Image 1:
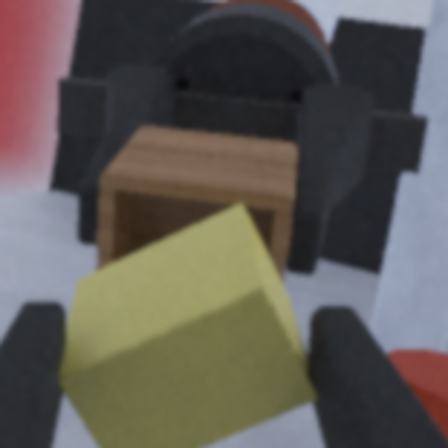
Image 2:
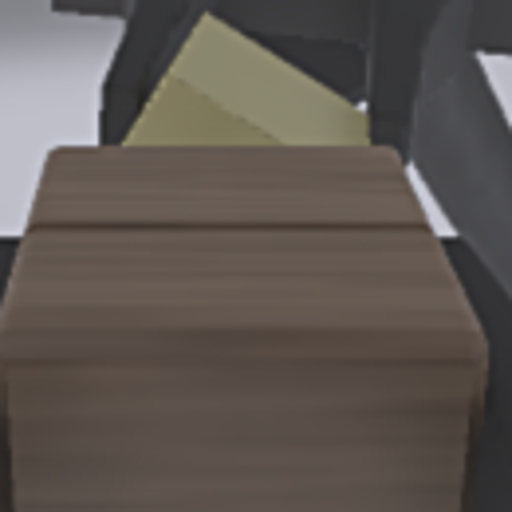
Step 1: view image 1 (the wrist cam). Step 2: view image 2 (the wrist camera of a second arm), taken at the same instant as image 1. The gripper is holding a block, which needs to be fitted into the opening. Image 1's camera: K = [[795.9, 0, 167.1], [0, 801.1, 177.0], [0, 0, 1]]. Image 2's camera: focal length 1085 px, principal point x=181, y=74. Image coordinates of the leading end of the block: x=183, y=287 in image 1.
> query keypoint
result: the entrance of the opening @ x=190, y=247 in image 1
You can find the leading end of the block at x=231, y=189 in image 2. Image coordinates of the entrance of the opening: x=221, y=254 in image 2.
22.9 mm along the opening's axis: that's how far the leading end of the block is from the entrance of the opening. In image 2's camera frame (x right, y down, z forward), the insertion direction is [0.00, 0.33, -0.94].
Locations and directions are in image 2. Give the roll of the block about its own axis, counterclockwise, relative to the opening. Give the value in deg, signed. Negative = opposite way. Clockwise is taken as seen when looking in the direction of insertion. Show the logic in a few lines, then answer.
Across its leading end, its midline runs from x=134, y=128 to x=327, y=249
Matched to the opening, that would run from x=119, y=180 to x=346, y=197
So it's rolled about 31° counterclockwise
Answer: 31
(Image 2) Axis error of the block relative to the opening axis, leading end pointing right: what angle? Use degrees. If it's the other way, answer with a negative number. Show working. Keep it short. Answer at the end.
Leading end at x=231, y=189
20 mm back along its center line: x=249, y=131
If it were straight, that would be at x=225, y=129
The difference has a component of 24.3 px right
At about 6.92 px/mm, that's 24.3 / 6.92 = 3.5 mm
Its rear end leans asin(3.5 / 20) = 10° that way, so its leading end points left
Answer: -10
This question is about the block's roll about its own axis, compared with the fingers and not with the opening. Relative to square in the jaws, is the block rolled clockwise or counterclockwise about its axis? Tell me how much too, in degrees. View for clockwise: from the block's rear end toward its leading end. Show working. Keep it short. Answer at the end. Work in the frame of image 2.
Across its leading end, its midline runs from x=134, y=128 to x=327, y=249
Square in the fingers, that would run from x=119, y=175 to x=346, y=202
So it's rolled about 28° counterclockwise
Answer: 28° counterclockwise
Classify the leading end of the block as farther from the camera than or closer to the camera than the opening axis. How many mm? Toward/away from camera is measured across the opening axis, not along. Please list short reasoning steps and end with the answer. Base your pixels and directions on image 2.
Leading end at x=231, y=189, opening at x=221, y=254
Gap along the axis ≈ 22.9 mm
Pushed straight in, it lands at x=240, y=280
Its miss has a component of 27.1 px farther from the camera
Scale that way ≈ 8.27 px/mm
Offset = 27.1 / 8.27 = 3.3 mm
Answer: 3.3 mm farther
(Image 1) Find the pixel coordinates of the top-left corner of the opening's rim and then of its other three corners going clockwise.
x=114, y=189, x=275, y=210, x=264, y=303, x=110, y=281
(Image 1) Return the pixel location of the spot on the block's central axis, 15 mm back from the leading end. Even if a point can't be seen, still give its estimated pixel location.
x=186, y=334
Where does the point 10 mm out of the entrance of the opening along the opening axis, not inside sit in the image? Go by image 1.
x=181, y=269
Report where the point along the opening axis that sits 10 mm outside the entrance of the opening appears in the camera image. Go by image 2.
x=218, y=212
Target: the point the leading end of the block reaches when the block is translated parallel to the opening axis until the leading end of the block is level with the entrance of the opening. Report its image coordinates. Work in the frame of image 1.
x=202, y=233
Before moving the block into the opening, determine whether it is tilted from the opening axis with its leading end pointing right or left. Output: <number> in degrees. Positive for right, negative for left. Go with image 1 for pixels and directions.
-10
